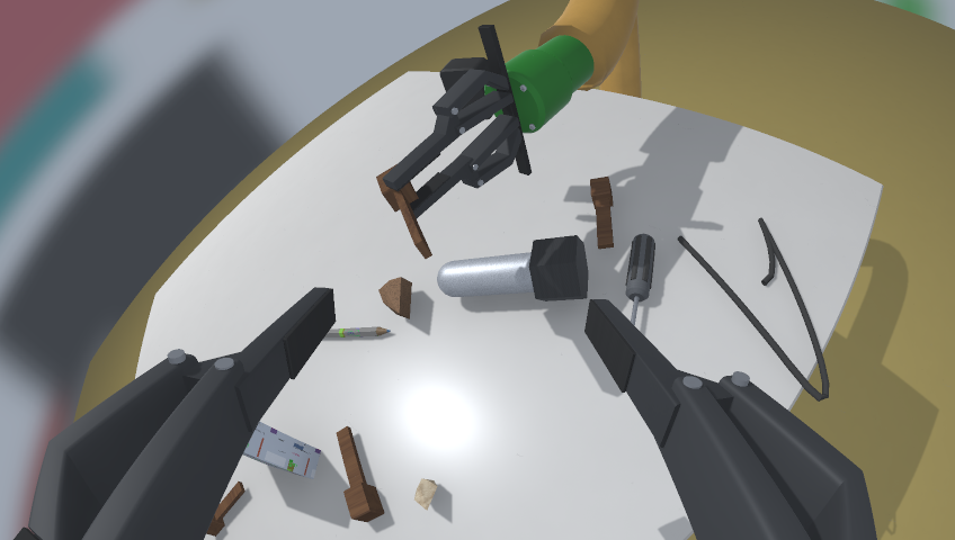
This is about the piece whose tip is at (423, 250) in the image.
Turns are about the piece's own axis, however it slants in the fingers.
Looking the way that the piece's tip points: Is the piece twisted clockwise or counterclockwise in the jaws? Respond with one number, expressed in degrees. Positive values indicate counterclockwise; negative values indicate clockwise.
-4
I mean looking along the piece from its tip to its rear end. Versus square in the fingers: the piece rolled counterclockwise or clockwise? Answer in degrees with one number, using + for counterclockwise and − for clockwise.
+4
